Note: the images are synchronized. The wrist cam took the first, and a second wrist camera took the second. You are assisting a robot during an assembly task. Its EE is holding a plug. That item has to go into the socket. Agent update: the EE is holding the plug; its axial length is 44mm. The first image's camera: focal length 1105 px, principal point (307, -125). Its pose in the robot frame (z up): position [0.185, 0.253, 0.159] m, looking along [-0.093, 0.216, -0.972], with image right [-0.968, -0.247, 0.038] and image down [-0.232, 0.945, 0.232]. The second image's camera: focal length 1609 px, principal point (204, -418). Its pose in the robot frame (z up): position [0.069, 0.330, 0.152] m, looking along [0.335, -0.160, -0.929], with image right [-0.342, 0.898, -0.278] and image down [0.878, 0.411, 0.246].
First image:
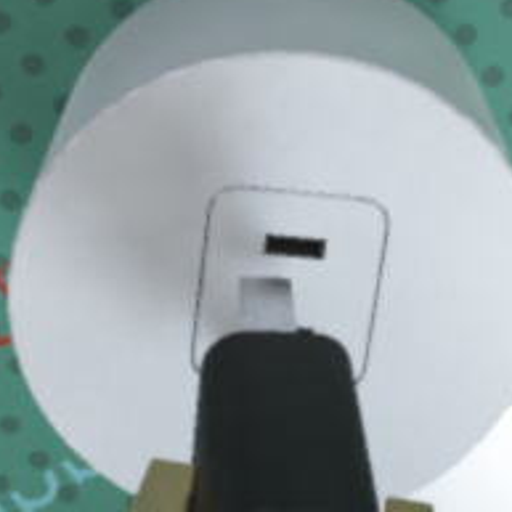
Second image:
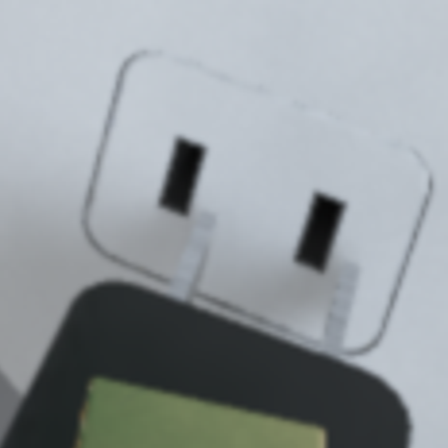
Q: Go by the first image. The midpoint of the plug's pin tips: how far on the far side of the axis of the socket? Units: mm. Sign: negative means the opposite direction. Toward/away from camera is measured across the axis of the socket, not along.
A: 3.1

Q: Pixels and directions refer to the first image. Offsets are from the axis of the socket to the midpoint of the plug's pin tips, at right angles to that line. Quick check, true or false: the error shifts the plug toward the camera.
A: False

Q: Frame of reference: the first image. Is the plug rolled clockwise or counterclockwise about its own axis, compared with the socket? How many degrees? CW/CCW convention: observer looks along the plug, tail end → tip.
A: Counterclockwise, 1.6 degrees

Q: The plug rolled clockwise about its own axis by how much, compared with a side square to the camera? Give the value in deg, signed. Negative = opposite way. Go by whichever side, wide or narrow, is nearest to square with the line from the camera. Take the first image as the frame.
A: 9.2

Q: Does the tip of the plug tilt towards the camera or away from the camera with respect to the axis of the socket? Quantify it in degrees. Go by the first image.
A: Towards, 2.1 degrees

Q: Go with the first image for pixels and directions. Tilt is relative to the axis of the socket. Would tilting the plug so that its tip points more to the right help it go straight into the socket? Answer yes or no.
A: yes

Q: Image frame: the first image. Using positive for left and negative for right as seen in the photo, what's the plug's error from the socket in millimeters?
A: +3.7 mm

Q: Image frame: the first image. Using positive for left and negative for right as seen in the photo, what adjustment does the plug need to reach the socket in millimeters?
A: -3.7 mm
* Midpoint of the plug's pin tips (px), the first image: (259, 324)
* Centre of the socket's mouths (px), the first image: (288, 291)
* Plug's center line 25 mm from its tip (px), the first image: (272, 483)
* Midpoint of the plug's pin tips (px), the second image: (273, 265)
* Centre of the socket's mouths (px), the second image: (250, 204)
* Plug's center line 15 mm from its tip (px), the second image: (234, 383)
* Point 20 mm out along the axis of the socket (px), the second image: (183, 365)
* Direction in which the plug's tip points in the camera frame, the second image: [0.24, -0.20, 0.95]
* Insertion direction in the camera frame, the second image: [0.28, -0.25, 0.93]
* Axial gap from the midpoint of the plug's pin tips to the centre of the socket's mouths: 2.2 mm
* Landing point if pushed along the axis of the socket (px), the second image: (279, 249)
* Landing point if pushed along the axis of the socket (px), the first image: (259, 313)

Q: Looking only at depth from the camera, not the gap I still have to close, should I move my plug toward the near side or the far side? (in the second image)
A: Toward the near side.
